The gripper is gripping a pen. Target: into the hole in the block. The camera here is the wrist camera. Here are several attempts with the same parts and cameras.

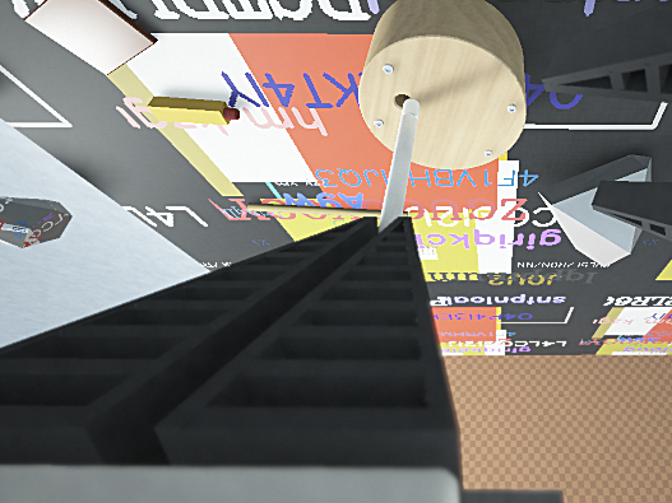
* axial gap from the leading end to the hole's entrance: 0.4 mm

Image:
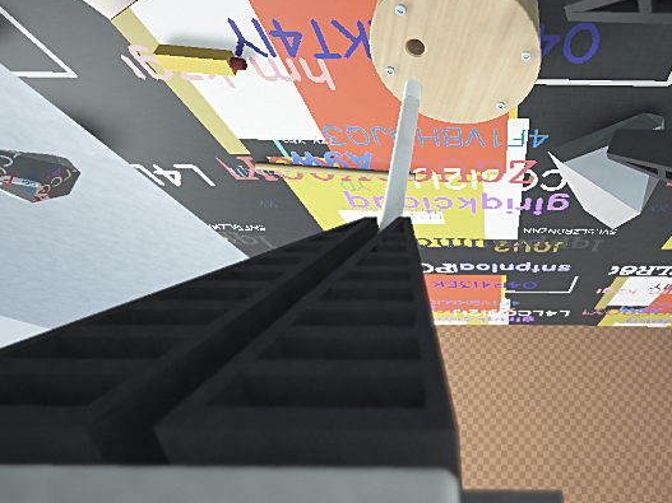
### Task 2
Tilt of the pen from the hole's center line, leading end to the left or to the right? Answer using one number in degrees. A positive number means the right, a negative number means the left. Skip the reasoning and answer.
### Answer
0
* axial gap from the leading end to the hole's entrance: 19.5 mm

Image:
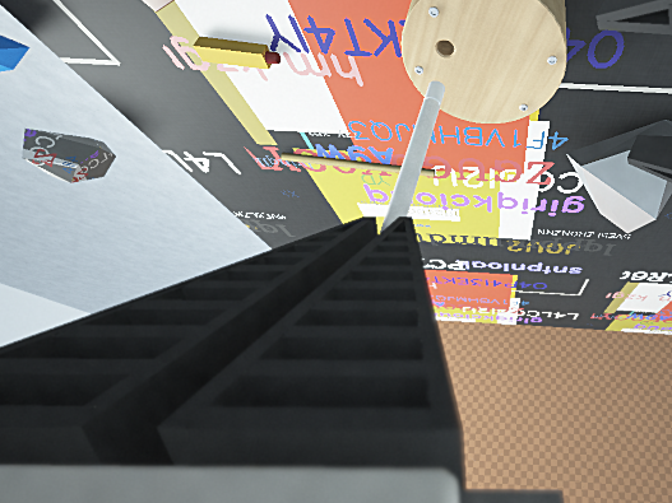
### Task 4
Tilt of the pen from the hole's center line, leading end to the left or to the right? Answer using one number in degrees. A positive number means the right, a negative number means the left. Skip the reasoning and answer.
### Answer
4
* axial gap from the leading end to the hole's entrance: 25.6 mm

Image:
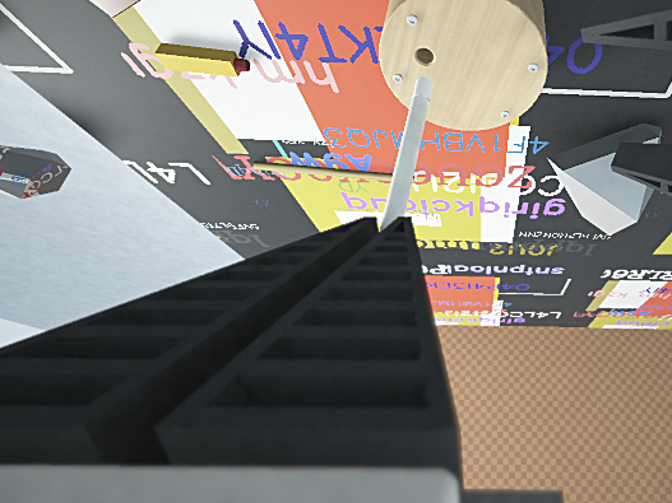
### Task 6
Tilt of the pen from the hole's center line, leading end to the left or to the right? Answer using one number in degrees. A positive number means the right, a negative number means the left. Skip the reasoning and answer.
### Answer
3
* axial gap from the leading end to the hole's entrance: 18.2 mm

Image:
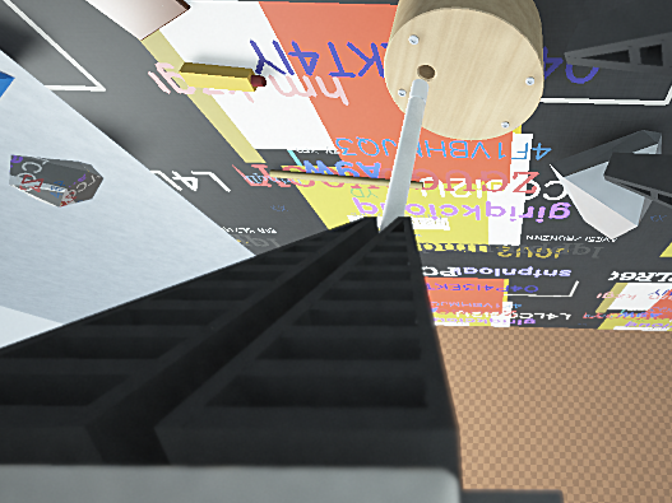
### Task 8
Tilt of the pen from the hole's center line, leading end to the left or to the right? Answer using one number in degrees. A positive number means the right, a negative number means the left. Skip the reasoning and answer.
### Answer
1
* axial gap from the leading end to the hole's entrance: 20.1 mm

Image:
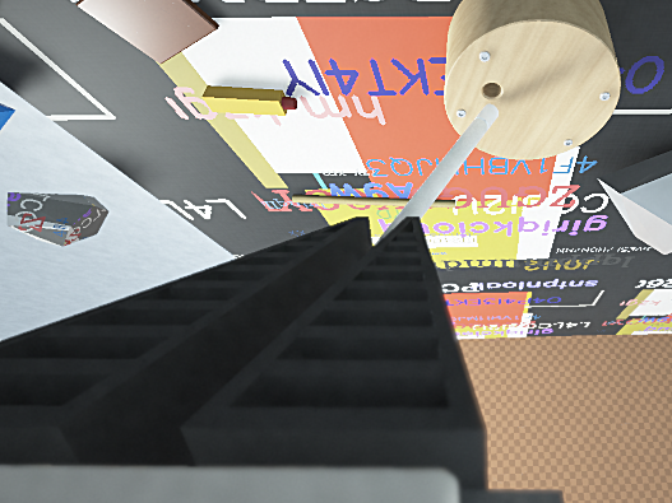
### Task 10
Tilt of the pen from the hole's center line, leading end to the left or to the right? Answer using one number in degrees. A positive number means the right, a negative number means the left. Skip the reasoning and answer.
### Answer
27
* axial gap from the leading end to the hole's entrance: 3.9 mm

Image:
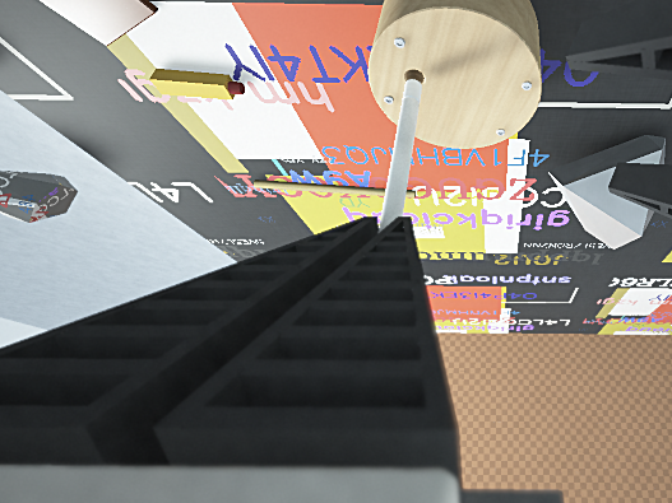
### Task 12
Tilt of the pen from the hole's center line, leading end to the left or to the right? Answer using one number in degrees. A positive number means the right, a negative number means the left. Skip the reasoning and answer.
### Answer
0
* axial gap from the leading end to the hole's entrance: 4.5 mm

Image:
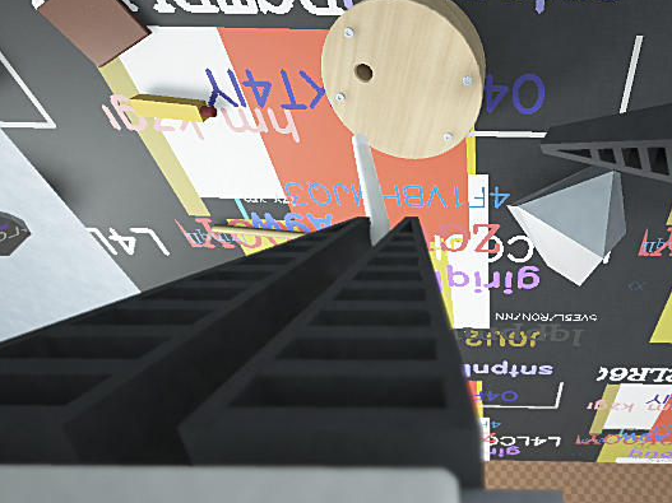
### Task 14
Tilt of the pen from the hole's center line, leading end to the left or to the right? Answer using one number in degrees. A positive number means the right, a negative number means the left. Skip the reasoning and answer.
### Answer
-21
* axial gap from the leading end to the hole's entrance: 22.3 mm
